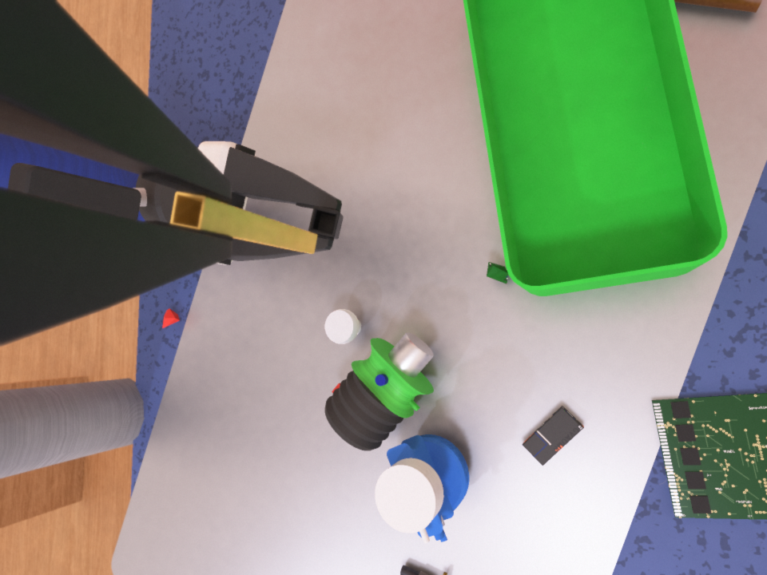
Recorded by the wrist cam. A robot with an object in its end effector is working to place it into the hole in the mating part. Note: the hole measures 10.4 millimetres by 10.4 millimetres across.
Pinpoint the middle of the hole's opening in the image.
[324, 221]
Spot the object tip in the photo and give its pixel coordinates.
[306, 242]
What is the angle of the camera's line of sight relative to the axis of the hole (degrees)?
8°
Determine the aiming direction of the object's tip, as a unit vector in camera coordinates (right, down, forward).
[0.20, 0.00, 0.98]
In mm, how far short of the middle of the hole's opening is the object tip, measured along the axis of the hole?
Unclear from nearly end-on: probably 3 to 30 mm. A side view would help.
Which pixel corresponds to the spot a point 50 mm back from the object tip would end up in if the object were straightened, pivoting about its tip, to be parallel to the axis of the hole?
[286, 237]
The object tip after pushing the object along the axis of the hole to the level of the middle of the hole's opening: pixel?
[312, 244]
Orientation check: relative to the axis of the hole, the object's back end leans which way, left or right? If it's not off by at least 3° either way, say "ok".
left
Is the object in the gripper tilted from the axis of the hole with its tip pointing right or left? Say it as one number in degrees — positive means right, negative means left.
12
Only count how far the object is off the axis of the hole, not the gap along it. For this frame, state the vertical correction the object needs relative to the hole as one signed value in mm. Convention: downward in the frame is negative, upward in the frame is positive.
+12 mm
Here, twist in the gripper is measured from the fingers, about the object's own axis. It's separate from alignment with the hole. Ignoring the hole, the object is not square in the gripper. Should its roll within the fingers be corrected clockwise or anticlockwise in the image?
Anticlockwise
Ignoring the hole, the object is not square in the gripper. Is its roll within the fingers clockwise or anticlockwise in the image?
Clockwise
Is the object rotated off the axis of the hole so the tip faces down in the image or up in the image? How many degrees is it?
down, 4°
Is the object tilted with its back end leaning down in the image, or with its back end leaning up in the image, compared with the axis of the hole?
up
